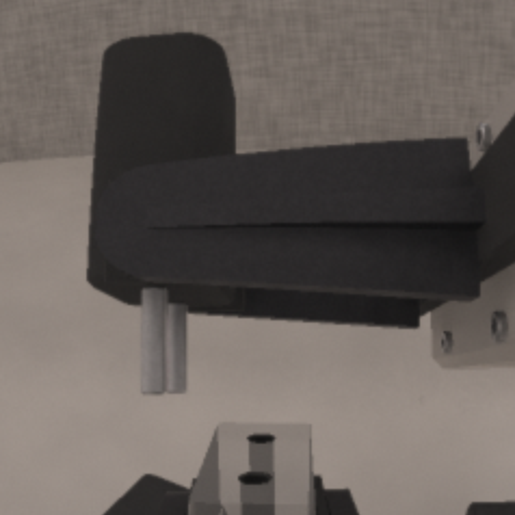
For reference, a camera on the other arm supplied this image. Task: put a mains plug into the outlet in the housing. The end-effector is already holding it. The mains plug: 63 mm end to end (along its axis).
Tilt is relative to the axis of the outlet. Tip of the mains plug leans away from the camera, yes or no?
No

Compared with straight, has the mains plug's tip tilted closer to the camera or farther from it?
Closer to the camera.

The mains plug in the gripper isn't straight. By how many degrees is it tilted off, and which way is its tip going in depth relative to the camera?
15°, tip toward the camera

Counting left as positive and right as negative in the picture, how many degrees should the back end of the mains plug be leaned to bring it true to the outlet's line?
2°

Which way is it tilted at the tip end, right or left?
left

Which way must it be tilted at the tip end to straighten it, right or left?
right

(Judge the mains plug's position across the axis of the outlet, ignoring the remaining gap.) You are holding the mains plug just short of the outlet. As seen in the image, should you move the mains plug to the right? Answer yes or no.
Yes

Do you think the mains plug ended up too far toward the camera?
No
